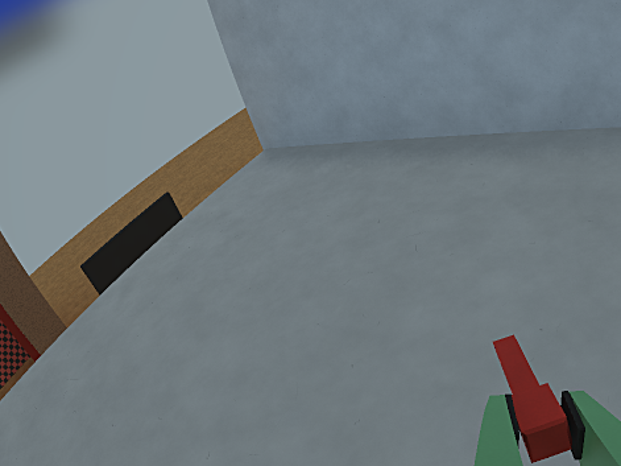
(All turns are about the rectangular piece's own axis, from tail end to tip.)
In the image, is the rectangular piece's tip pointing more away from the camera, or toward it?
away
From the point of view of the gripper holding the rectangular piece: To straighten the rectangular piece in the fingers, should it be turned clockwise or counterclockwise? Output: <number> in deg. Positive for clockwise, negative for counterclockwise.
16
